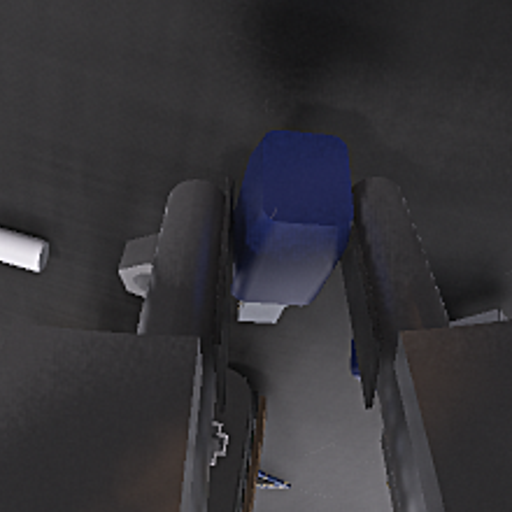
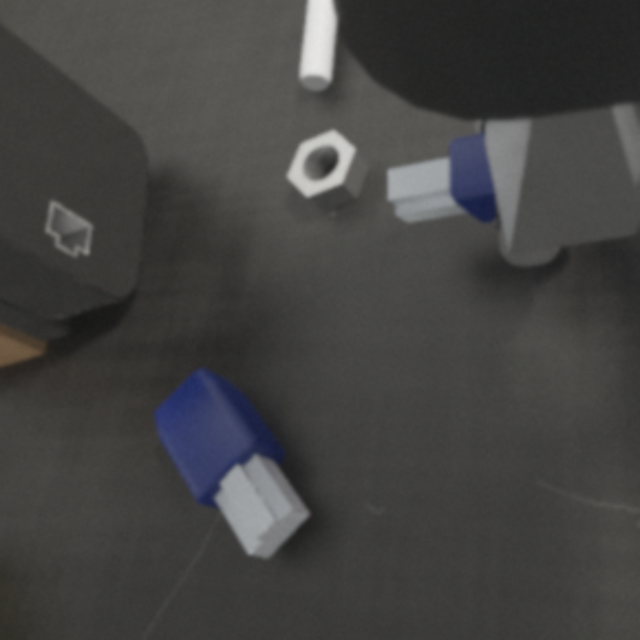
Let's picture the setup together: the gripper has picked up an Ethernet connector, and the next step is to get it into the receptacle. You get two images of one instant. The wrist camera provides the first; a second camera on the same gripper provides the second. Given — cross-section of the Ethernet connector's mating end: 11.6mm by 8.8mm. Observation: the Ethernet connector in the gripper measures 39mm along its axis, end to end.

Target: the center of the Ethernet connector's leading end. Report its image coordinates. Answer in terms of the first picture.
(256, 293)
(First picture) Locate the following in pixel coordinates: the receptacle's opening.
(203, 442)
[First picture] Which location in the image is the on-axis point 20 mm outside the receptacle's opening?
(198, 421)
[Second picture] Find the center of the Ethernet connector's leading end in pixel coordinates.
(401, 194)
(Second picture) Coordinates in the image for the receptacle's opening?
(69, 228)
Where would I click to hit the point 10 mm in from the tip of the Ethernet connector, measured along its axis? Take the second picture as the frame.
(444, 186)
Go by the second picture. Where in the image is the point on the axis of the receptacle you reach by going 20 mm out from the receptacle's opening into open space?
(140, 204)
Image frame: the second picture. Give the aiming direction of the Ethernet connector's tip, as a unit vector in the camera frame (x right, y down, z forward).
[-0.90, 0.17, 0.40]
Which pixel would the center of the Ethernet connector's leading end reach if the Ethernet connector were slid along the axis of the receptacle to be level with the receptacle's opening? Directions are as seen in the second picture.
(83, 293)
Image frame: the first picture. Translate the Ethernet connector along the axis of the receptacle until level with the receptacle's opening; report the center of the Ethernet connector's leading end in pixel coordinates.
(257, 426)
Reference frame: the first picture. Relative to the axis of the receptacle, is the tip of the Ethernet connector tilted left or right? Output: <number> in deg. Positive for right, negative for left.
-9.0
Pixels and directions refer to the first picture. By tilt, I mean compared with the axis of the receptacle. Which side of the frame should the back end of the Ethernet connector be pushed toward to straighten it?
Left
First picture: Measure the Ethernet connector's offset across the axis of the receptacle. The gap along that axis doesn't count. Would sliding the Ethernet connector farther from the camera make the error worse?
Yes
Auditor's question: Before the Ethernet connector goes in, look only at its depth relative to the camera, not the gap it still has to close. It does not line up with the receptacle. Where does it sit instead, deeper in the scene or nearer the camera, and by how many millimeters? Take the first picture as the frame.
Deeper in the scene, 3.1 mm
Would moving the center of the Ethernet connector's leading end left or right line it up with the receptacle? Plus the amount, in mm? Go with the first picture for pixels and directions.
Left, 15.4 mm
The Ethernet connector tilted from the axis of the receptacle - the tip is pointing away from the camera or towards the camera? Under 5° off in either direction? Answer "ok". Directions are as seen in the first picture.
Away
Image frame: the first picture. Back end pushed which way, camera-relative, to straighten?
Away from the camera.
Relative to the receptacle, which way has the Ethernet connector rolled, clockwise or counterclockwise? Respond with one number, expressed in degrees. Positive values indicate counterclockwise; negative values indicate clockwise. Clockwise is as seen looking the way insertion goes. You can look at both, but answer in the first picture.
+7.5
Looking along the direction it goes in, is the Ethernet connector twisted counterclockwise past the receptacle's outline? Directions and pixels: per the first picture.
Yes.
